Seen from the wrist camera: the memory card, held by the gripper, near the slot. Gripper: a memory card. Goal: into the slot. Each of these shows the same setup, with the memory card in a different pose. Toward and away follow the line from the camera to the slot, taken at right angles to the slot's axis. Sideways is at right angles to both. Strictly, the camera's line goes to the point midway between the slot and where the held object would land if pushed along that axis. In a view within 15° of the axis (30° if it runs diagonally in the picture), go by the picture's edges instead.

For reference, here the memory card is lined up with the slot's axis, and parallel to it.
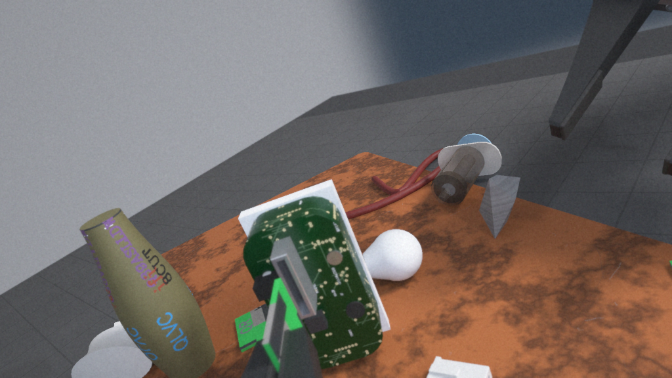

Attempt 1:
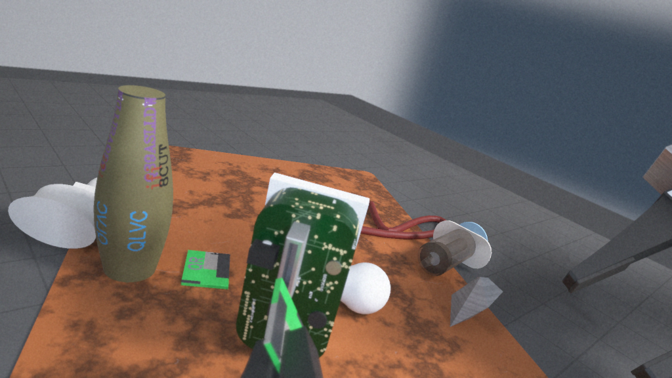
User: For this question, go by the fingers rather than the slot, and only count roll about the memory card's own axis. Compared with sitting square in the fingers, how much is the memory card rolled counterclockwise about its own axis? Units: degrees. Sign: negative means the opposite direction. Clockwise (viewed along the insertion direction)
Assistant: -2.1

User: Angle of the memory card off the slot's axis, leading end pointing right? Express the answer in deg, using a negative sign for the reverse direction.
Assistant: -7.7

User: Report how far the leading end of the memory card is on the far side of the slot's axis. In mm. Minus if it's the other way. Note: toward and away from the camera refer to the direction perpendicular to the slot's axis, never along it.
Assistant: 4.2

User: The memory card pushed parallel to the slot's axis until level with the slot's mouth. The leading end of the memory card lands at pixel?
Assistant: (298, 287)

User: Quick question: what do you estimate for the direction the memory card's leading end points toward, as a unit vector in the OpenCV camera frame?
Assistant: [-0.01, -0.39, 0.92]

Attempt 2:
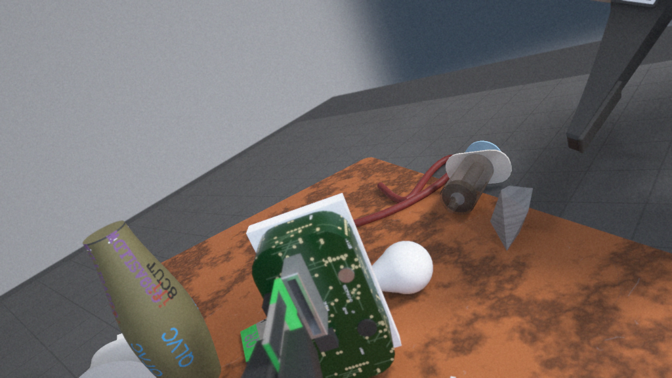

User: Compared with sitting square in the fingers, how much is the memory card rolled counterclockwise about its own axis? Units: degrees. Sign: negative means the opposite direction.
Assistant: 0.0

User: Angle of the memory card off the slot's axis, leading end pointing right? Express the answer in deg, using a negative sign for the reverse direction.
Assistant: 0.0

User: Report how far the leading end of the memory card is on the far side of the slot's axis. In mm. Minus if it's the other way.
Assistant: -2.8

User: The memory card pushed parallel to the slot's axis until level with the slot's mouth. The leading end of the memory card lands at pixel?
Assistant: (292, 300)

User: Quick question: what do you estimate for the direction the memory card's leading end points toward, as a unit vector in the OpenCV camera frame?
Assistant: [-0.01, -0.39, 0.92]

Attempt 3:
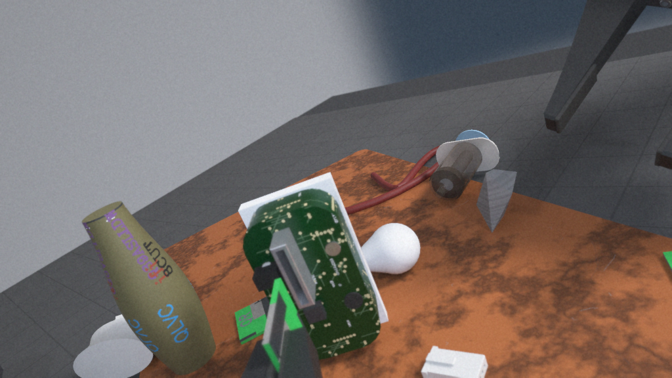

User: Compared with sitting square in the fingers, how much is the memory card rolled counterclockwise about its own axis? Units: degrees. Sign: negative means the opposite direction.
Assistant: 0.0

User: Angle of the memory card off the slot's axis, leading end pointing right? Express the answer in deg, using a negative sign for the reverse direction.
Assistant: 0.0

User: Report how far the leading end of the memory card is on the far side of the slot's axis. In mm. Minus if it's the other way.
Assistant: 1.7

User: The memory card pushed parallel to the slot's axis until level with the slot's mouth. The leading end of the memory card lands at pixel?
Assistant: (294, 282)

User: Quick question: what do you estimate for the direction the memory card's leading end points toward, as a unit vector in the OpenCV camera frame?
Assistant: [-0.01, -0.39, 0.92]

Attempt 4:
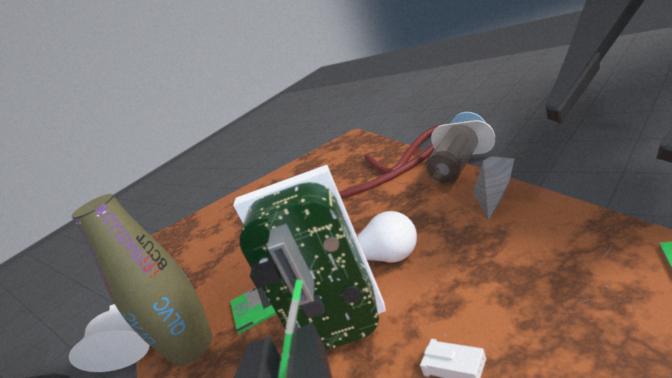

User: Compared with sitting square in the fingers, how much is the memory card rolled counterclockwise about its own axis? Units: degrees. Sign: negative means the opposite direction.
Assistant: -29.7

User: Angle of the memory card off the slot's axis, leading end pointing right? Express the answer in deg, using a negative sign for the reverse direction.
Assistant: 4.0

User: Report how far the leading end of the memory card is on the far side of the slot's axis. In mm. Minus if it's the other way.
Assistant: 4.7

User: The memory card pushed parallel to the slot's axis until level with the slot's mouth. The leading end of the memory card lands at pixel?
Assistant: (296, 286)

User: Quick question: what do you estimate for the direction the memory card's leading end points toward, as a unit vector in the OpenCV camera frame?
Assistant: [0.02, -0.28, 0.96]

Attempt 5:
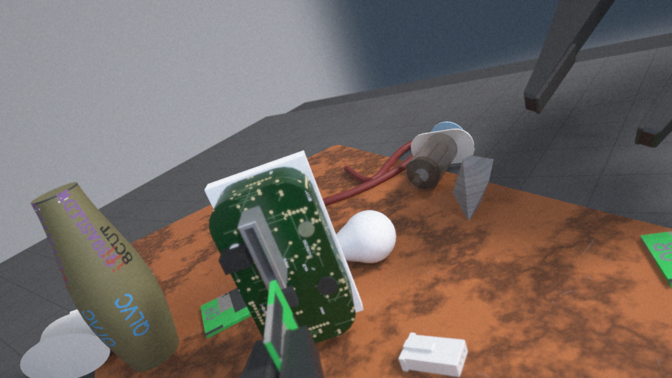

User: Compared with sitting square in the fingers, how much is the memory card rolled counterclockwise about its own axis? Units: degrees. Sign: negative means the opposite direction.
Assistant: 0.1

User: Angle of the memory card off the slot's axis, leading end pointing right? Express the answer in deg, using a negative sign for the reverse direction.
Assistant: -0.4

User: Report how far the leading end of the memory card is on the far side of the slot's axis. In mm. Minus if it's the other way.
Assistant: 14.2

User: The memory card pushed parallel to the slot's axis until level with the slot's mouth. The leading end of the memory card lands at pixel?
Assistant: (287, 295)

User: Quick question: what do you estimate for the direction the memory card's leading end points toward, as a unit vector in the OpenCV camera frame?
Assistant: [-0.08, -0.35, 0.93]
